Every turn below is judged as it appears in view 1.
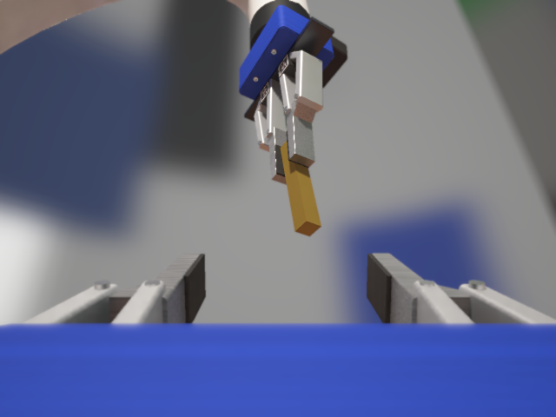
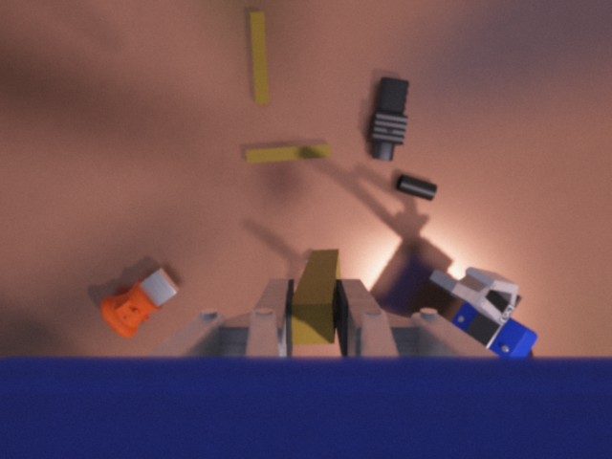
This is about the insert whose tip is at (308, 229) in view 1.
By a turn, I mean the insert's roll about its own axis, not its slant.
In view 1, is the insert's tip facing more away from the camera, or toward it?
Toward
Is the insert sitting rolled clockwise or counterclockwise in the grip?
Clockwise
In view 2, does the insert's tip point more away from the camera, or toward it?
Away
